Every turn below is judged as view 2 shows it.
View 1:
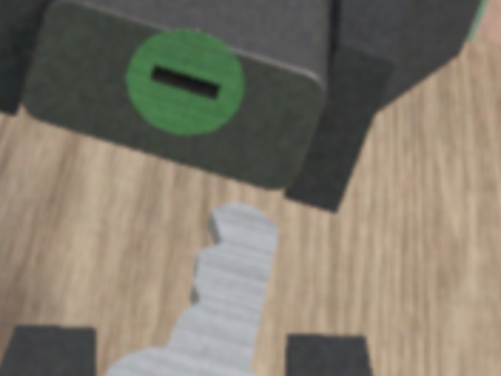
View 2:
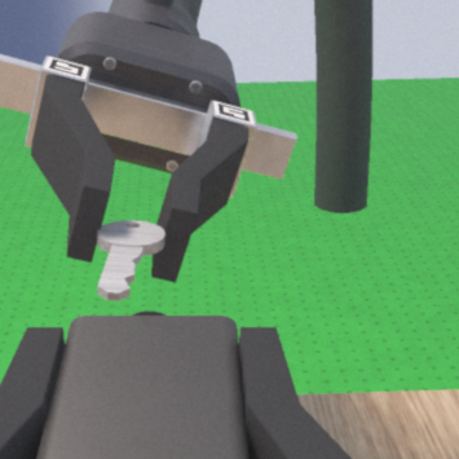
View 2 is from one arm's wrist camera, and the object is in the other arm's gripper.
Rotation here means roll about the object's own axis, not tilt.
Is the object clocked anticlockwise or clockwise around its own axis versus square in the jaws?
Anticlockwise

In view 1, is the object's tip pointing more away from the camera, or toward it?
Away
